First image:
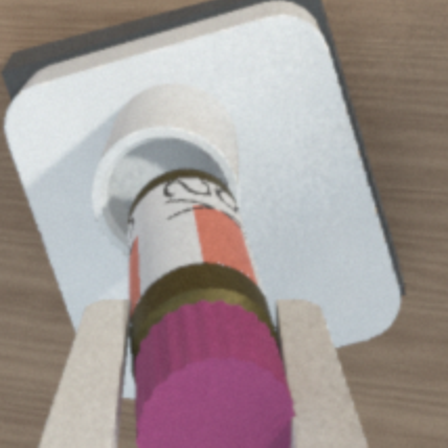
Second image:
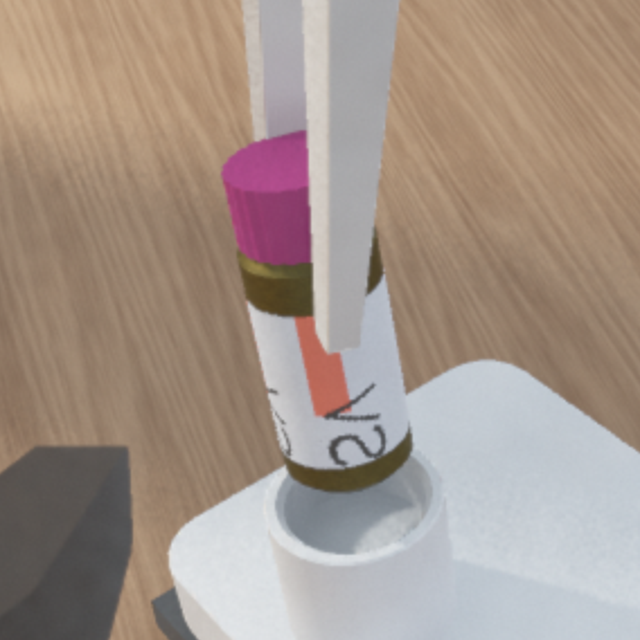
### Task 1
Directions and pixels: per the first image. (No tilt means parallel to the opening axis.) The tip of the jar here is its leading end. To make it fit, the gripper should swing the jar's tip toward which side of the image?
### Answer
Right
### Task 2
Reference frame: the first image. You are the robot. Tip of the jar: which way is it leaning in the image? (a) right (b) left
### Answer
b
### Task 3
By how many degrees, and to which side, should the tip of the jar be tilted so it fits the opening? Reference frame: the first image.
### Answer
8° to the right
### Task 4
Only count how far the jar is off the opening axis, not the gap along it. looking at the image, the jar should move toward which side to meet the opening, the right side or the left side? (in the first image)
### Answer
the left side
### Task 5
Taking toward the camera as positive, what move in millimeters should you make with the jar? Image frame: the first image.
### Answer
0.8 mm
